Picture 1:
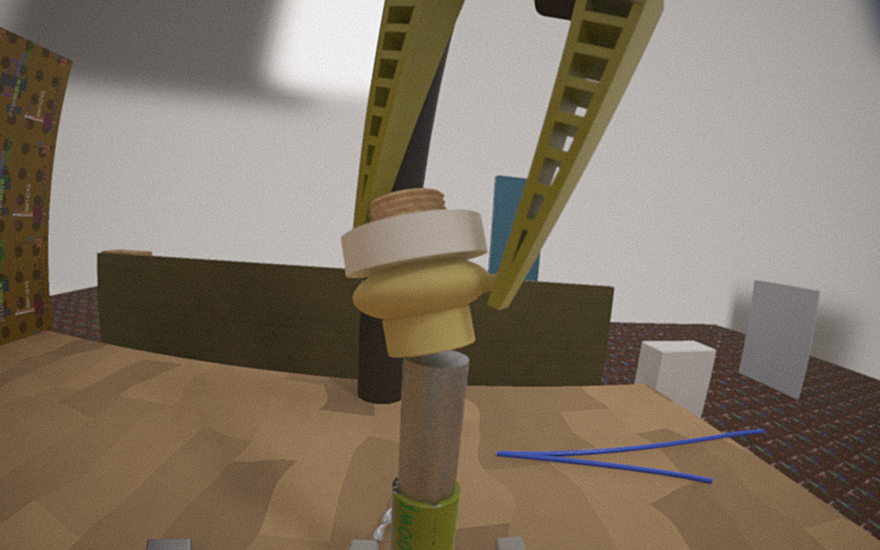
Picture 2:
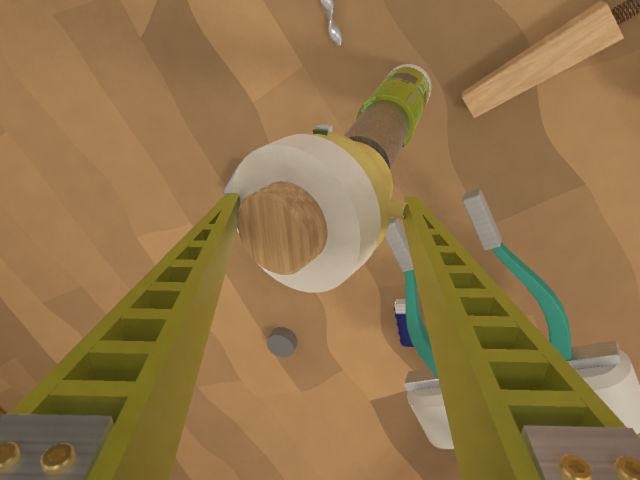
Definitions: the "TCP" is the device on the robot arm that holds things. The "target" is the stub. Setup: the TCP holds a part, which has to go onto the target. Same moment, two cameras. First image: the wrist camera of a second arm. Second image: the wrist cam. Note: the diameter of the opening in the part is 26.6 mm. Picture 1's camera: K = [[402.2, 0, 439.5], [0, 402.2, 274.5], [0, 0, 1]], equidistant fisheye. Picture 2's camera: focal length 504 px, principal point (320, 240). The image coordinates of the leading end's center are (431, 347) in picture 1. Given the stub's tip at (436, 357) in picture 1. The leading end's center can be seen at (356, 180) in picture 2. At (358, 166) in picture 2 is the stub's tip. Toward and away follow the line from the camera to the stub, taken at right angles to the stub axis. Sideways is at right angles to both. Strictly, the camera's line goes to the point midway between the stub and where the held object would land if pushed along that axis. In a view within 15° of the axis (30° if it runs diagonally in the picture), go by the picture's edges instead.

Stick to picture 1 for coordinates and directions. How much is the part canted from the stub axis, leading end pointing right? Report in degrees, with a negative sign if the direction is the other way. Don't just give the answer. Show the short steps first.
Leading end at (431, 347)
50 mm back along its center line: (408, 213)
If it were straight, that would be at (442, 208)
The difference has a component of 34.0 px left
At about 2.78 px/mm, that's 34.0 / 2.78 = 12.2 mm
Its tail end leans asin(12.2 / 50) = 14° that way, so its leading end points right
=> 14

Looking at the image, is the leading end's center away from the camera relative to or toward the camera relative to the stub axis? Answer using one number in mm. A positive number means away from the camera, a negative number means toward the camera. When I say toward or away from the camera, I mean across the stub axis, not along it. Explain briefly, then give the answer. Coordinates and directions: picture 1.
Picture 1: leading end at (431, 347), stub at (436, 357)
Picture 2: leading end at (356, 180), stub at (358, 166)
Let g be the gap along the axis, d the offset away from picture 1's camera, and s the offset to the right in picture 1
s ≈ -1.9 mm
In picture 1 it looks 3.3 mm out along the axis: 0.96 g + 0.3 d = 3.3
In picture 2 it looks 2.2 mm across the axis (right is positive): -0.83 d + 0.56 s = 2.2
Solving: g = 4.7 mm, d = -3.9 mm
=> -3.9

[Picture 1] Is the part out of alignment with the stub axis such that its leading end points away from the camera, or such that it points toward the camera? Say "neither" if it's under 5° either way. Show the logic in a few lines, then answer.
If it were straight, the part would be seen about 74° from end-on
It's seen about 83° from end-on
Its tail end leans 83 - 74 = 9° away from the camera, so its leading end points toward the camera
=> toward

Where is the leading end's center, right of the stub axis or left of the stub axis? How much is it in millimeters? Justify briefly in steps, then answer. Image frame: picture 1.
Leading end at (431, 347), stub at (436, 357)
Gap along the axis ≈ 4.6 mm
Pushed straight on, it lands at (431, 359)
Its miss has a component of 5.1 px left
Scale that way ≈ 2.7 px/mm
Offset = 5.1 / 2.7 = 1.9 mm
=> left, 1.9 mm

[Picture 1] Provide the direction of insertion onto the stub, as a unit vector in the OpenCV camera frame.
[-0.07, 0.99, 0.10]

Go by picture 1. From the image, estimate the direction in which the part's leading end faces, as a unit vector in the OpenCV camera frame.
[0.17, 0.98, -0.05]

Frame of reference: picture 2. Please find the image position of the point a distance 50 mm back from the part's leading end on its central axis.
(280, 229)

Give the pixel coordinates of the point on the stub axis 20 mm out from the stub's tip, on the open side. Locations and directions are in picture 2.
(347, 185)

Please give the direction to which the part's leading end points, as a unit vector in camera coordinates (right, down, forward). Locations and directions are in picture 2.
[0.54, -0.40, 0.74]

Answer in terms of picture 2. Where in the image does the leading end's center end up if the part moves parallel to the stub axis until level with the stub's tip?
(359, 176)

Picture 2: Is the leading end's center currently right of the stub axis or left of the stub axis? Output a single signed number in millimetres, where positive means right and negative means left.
2.1

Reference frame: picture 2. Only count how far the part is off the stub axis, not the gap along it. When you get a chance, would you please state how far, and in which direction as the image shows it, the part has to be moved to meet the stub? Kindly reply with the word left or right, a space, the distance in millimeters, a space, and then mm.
left 2.1 mm
